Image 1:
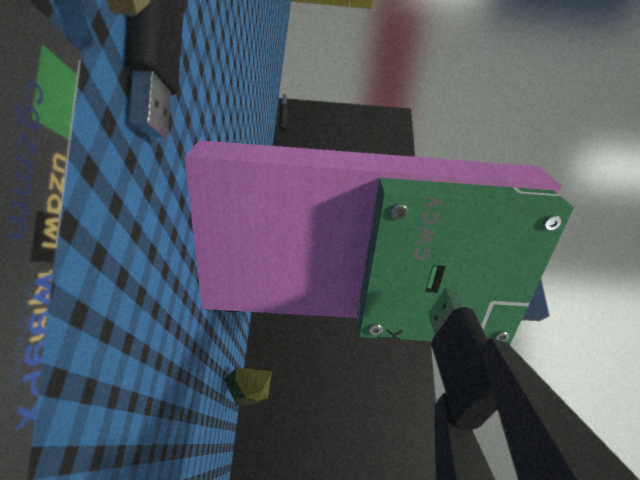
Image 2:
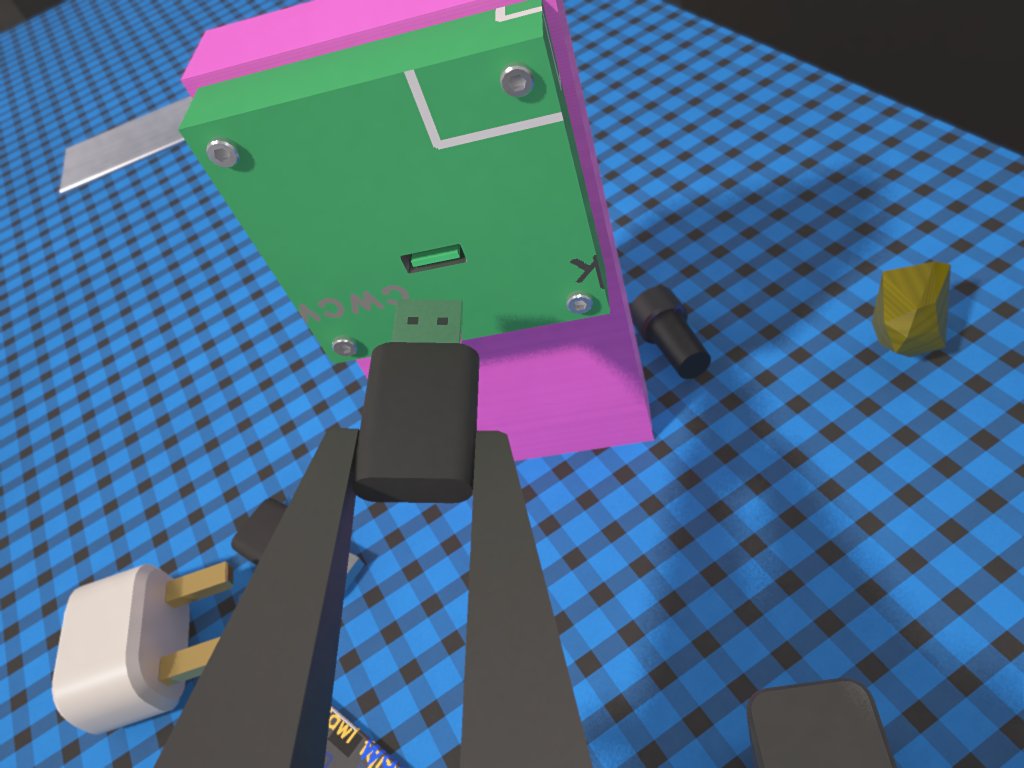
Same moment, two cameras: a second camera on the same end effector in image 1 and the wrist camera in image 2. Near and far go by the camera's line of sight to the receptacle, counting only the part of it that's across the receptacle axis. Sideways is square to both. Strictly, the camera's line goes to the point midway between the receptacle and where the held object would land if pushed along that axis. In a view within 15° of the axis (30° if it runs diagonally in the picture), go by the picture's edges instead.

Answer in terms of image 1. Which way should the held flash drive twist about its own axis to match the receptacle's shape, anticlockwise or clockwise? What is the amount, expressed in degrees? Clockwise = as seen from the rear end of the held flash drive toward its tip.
anticlockwise, 16.1°
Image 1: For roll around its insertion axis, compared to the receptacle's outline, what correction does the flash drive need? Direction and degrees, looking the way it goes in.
Counterclockwise 16.1°
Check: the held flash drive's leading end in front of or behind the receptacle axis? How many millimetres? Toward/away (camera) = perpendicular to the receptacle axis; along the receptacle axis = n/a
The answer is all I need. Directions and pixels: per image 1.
in front, 0.3 mm
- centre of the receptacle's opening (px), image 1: x=435, y=279
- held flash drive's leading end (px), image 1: x=441, y=302
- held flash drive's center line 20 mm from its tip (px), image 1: x=459, y=347
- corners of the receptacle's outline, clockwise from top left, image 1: x=432, y=265, x=445, y=265, x=437, y=293, x=424, y=292
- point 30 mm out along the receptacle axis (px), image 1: x=459, y=341
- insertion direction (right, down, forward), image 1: [0.00, -0.53, 0.85]
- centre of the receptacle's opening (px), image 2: x=433, y=259
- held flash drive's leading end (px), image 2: x=430, y=307
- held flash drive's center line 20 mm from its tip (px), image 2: x=422, y=390
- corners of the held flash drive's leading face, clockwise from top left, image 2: x=397, y=298, x=462, y=299, x=463, y=316, x=399, y=315
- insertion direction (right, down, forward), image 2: [0.00, -0.77, 0.64]
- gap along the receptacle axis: 12.6 mm
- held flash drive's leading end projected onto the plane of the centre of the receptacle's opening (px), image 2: x=435, y=262
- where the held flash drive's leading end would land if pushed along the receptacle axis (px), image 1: x=432, y=279
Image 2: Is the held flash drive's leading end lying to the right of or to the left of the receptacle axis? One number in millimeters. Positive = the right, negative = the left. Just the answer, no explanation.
0.4
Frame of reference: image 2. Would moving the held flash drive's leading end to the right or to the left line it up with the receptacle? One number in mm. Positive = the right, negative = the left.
-0.4
